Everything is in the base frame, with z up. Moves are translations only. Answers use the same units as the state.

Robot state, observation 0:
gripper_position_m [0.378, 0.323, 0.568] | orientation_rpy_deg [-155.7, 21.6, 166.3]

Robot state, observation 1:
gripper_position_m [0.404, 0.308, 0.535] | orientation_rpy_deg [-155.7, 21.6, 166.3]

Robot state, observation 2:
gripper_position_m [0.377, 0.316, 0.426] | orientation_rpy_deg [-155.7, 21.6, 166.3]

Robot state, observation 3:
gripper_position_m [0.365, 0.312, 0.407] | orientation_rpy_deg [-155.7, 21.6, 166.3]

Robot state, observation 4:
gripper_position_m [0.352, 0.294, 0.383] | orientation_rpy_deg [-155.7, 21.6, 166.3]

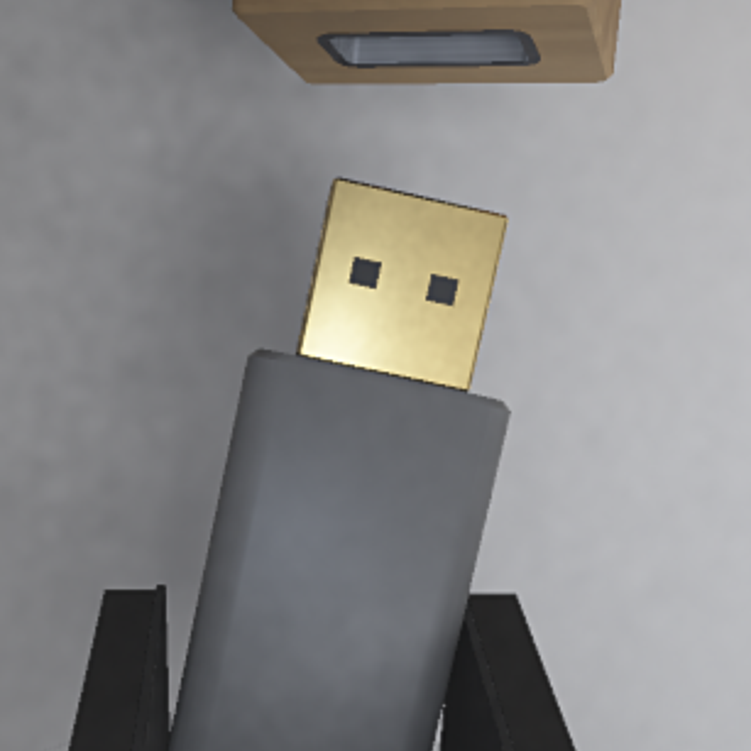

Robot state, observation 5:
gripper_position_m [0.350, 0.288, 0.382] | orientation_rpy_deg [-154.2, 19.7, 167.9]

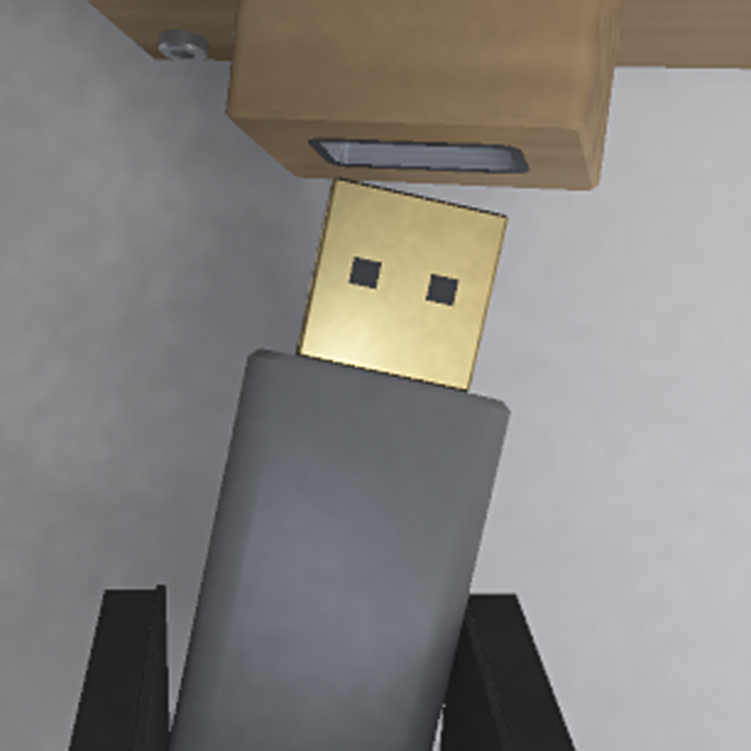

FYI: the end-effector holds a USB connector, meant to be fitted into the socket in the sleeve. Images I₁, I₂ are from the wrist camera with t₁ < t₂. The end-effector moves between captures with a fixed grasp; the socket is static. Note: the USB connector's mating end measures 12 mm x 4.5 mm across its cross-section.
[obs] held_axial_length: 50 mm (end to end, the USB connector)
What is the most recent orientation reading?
[-154.2, 19.7, 167.9]
